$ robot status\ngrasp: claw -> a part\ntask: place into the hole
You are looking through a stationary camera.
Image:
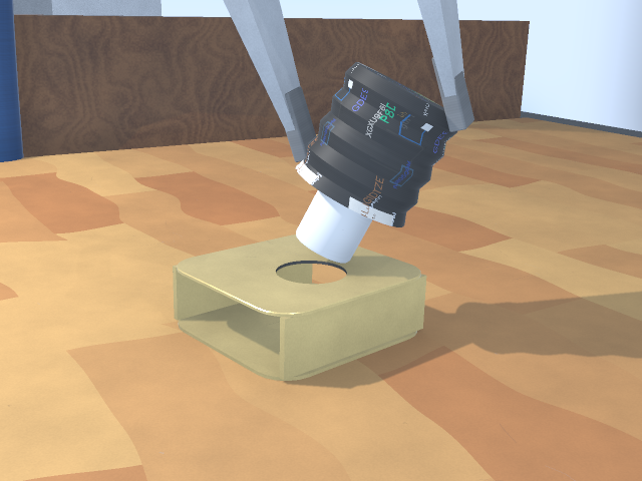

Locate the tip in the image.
[322, 247]

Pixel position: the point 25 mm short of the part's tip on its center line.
[346, 202]

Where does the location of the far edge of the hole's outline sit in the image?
[311, 260]

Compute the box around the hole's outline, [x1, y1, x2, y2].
[275, 260, 346, 283]

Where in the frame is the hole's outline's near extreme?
[310, 283]

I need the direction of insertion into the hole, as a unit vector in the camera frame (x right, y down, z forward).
[-0.03, 0.96, 0.28]

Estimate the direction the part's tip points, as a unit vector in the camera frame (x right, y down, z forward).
[-0.46, 0.85, 0.24]

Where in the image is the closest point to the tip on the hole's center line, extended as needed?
[311, 253]

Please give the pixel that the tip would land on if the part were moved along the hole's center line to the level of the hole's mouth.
[321, 264]

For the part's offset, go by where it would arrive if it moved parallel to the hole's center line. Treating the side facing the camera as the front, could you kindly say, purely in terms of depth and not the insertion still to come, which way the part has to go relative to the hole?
Toward the front

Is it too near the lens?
No

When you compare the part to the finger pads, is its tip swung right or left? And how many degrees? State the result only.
39 degrees left

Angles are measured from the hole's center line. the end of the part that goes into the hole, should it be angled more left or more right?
right

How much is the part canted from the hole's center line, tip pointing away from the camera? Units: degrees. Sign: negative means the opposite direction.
-1
